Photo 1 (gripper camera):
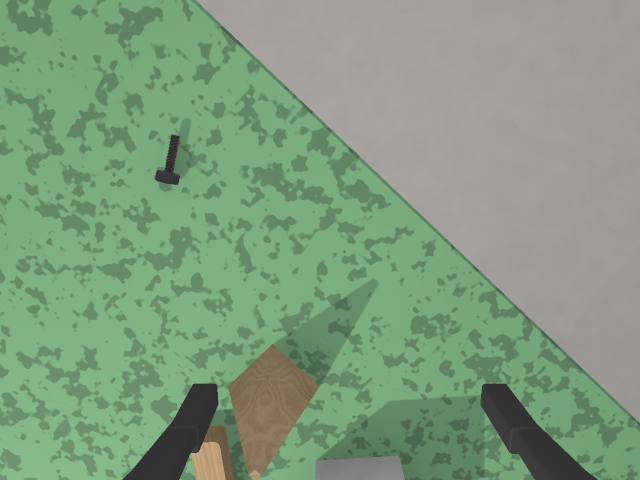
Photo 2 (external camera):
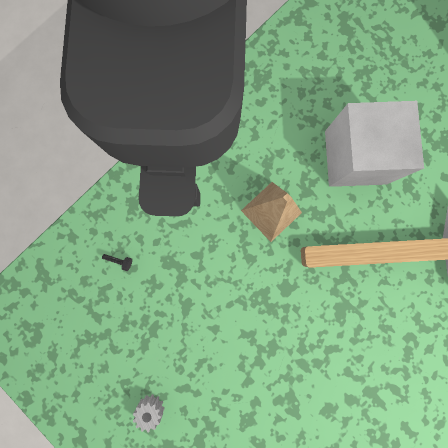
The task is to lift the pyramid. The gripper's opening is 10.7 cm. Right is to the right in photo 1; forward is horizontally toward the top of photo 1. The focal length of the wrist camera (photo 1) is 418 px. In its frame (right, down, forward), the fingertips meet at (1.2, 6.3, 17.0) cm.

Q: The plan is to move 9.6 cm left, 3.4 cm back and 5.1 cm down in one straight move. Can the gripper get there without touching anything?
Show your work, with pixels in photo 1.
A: Path of the gripper's tip: (349, 394) to (167, 395)
Height above the table: 12.4 cm to 7.3 cm
Nothing is in the way.
Answer: Yes.

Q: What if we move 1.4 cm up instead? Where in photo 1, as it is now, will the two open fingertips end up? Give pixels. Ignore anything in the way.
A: (209, 415) and (494, 416)

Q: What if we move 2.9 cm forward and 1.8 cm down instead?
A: (224, 310) and (471, 310)

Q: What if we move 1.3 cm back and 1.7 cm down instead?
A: (229, 397) and (464, 397)

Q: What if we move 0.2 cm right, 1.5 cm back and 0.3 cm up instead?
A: (223, 430) and (485, 430)

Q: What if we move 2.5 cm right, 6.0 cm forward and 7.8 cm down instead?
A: (291, 218) and (483, 217)

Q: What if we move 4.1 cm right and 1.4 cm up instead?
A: (317, 416) and (603, 416)

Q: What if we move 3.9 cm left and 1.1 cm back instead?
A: (124, 417) and (382, 417)
